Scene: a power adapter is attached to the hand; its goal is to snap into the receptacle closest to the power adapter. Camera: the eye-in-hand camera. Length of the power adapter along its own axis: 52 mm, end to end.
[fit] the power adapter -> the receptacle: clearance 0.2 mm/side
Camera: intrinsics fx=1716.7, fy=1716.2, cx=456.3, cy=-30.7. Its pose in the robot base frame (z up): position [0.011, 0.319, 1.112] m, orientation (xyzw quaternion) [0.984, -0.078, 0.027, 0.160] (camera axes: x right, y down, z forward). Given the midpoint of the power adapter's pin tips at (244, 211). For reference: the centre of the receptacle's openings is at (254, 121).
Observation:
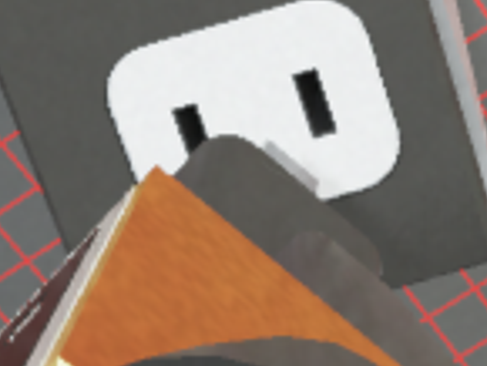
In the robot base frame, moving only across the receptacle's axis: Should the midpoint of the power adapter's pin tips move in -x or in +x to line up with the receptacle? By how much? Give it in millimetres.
0.8 mm +x

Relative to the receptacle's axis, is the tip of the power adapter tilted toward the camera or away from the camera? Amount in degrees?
5 degrees away

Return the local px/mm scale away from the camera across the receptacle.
9.1

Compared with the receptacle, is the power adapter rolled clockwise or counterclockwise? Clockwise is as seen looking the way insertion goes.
Counterclockwise

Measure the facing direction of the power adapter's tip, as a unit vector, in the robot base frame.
[0.06, -0.10, -0.99]

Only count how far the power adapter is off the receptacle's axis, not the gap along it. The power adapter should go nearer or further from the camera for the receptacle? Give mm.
Nearer, 2.1 mm.

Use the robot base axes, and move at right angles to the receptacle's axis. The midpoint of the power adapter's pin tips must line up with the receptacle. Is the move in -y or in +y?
+y

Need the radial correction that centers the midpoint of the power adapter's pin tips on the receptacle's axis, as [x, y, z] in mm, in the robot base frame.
[0.8, 1.9, 0.0]

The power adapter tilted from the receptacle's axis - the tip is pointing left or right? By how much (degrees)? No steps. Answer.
5 degrees right

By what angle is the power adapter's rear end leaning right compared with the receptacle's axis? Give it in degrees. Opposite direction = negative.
-5

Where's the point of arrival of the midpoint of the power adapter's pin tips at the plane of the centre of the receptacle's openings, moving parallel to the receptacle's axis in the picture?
(250, 139)

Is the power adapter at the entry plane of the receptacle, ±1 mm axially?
No

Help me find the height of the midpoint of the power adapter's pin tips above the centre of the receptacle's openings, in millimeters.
16.6

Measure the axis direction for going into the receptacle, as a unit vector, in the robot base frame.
[0.00, 0.00, -1.00]
